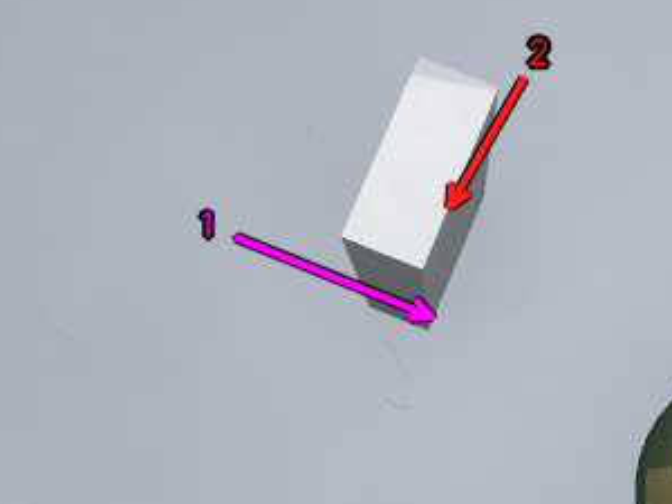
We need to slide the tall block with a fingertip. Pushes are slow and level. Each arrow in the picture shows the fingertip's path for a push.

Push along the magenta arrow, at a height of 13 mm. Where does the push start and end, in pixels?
From [237, 237] to [430, 316]

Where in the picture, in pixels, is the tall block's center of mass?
[424, 213]

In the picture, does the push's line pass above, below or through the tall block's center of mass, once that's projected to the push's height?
Below it

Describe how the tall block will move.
It slides, and turns counterclockwise by about 45° (seen from above).
